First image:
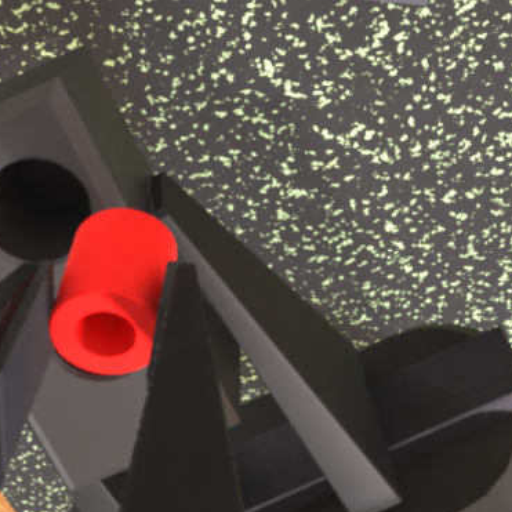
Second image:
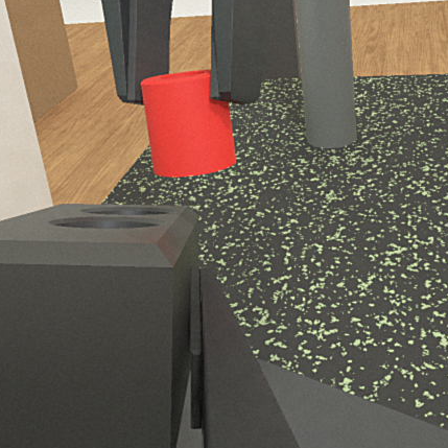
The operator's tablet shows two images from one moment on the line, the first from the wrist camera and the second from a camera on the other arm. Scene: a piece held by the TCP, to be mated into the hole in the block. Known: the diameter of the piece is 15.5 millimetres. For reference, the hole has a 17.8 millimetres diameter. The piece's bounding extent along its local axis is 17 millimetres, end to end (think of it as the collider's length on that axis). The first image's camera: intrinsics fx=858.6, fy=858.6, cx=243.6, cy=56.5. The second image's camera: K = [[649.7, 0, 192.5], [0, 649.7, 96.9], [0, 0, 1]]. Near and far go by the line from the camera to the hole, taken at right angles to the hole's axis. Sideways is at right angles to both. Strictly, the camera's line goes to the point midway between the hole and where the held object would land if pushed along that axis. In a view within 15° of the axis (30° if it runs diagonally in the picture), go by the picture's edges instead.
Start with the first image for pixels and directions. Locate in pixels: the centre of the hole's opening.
(34, 213)
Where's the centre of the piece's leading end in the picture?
(125, 249)
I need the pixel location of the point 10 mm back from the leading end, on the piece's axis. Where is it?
(114, 297)
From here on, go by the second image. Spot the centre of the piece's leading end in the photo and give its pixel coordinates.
(194, 165)
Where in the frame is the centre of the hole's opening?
(129, 210)
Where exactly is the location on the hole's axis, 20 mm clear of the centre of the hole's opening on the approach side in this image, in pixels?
(131, 110)
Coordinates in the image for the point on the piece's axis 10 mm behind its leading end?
(187, 112)
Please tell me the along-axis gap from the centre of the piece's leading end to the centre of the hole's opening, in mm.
9
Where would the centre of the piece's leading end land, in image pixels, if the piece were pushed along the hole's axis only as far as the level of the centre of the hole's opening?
(194, 215)
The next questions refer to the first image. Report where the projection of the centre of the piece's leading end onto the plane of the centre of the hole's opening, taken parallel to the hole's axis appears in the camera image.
(132, 224)
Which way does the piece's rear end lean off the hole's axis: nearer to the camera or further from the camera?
Further
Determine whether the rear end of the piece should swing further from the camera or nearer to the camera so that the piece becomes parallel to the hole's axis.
Nearer
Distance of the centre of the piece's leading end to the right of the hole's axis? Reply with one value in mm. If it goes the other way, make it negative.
15
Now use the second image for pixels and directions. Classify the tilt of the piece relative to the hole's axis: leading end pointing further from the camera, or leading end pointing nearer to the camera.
Further
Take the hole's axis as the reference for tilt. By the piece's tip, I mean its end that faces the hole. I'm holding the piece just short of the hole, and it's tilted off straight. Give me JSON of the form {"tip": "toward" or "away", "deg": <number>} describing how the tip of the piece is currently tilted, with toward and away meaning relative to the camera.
{"tip": "away", "deg": 12}
